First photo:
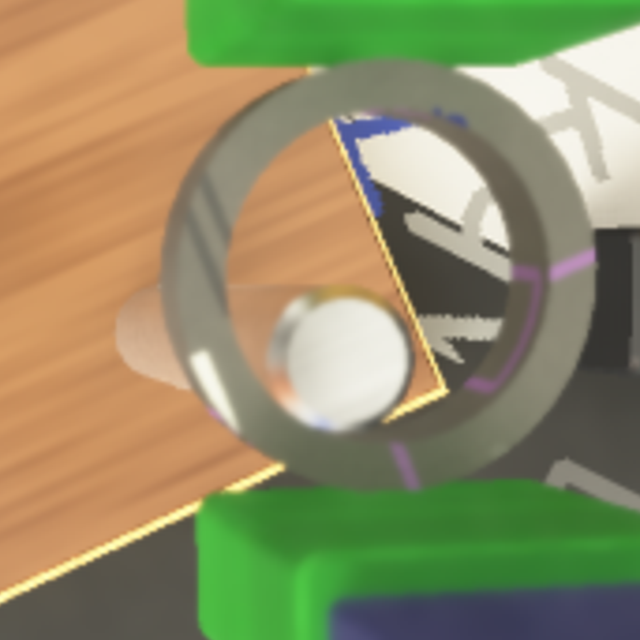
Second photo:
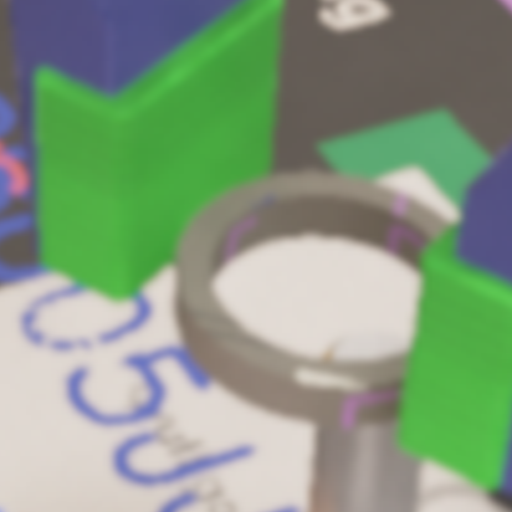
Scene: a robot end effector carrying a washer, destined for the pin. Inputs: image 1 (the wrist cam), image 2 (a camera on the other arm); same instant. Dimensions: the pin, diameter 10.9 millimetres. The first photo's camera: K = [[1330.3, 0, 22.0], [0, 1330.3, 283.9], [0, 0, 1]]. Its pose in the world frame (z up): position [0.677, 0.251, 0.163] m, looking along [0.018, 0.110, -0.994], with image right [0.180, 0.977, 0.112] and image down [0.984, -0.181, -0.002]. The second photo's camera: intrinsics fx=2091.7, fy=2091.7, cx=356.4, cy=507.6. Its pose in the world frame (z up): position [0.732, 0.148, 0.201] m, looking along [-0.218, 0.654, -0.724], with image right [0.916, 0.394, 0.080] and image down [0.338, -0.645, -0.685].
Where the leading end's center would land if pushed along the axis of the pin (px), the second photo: (325, 333)
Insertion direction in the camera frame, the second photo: [-0.08, 0.69, 0.72]
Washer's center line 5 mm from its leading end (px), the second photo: (333, 277)
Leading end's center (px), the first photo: (359, 274)
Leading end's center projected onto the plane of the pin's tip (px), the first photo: (350, 274)
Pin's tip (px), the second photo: (379, 362)
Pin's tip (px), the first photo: (347, 360)

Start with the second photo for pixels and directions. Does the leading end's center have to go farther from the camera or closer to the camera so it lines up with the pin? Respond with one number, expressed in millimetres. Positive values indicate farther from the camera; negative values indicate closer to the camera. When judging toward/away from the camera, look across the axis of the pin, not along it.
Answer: -3.2
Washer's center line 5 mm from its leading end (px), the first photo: (387, 277)
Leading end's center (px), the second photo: (326, 318)
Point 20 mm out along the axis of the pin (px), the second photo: (399, 189)

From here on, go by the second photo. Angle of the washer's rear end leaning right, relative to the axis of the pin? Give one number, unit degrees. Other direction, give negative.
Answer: 3

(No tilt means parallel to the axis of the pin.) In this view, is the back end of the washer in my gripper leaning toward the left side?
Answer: No

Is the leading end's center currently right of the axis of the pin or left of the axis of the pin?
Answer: Left

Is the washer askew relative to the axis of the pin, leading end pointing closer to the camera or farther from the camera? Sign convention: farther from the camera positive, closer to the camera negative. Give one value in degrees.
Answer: 1
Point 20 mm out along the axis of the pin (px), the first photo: (473, 380)

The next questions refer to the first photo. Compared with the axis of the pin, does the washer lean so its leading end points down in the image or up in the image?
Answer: Up

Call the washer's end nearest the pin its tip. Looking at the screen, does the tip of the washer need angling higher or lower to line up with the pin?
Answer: Lower
